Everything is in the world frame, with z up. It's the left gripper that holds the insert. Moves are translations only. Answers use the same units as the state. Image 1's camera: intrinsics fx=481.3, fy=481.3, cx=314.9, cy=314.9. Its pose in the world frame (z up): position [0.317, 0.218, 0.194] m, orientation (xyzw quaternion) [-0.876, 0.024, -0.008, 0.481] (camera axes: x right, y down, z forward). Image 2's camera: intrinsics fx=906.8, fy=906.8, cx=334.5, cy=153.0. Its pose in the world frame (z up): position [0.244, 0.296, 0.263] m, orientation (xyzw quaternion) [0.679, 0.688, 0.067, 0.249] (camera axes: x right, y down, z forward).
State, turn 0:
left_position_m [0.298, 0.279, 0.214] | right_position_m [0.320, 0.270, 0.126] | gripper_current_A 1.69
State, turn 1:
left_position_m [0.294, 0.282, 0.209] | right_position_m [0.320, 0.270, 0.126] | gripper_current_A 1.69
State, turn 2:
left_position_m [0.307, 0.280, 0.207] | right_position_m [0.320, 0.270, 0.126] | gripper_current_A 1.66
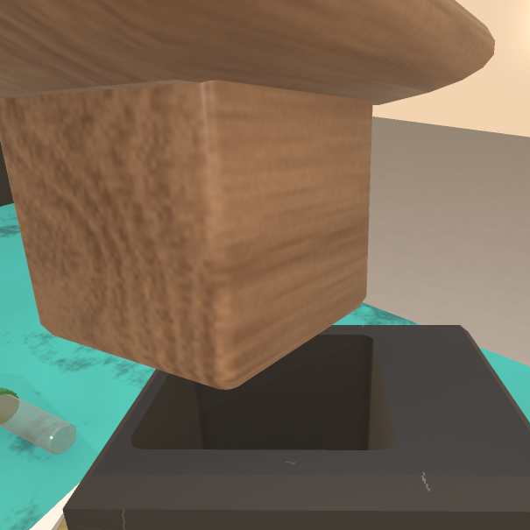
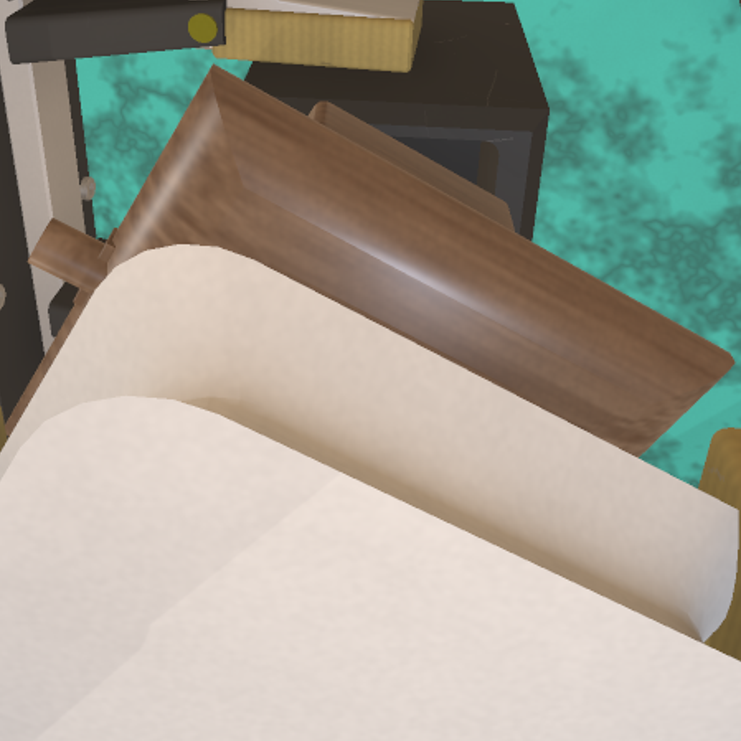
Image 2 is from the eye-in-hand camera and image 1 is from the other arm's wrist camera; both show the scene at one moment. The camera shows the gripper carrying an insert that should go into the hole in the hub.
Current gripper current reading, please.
1.66 A

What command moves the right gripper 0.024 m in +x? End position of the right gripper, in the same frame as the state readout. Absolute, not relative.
[0.344, 0.270, 0.126]

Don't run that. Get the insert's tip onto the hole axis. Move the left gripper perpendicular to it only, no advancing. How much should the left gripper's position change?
[0.007, 0.003, -0.001]
